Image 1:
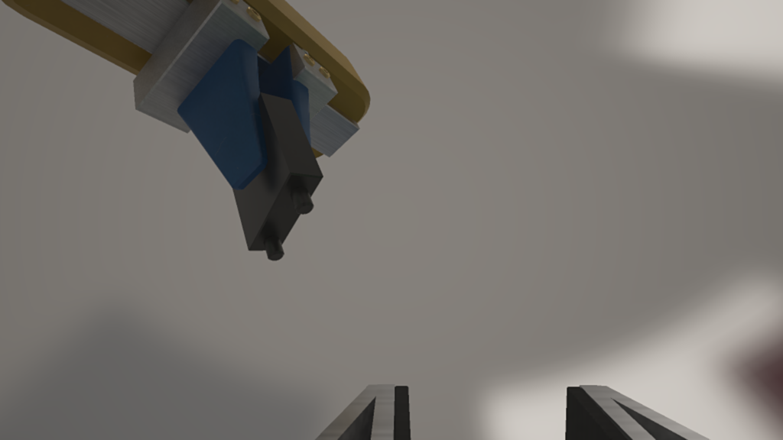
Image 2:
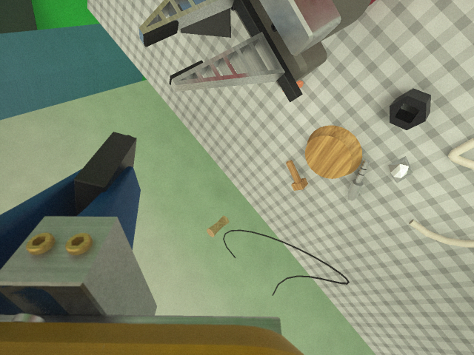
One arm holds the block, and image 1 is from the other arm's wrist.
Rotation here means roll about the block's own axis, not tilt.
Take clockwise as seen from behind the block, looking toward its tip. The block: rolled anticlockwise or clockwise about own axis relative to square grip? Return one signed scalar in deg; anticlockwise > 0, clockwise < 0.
-19
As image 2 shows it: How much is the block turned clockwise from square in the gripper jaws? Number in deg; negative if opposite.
19
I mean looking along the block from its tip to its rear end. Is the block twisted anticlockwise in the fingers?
yes
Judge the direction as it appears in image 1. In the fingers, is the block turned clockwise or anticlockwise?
anticlockwise
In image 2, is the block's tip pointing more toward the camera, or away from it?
away
